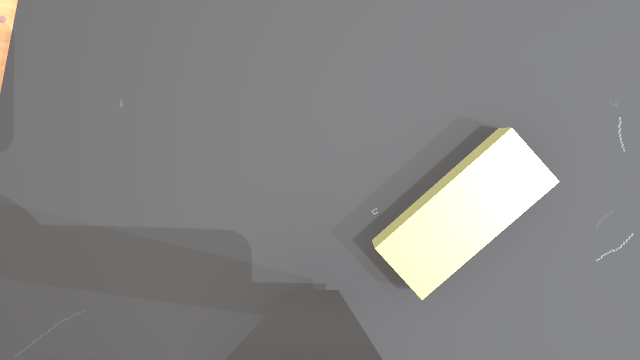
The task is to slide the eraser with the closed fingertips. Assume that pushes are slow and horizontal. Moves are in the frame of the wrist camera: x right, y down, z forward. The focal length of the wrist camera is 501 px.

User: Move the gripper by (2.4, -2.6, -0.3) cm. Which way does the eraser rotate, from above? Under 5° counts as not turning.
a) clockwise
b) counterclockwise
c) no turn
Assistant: a

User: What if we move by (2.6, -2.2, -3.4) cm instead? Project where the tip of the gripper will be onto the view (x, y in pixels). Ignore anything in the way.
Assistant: (425, 250)
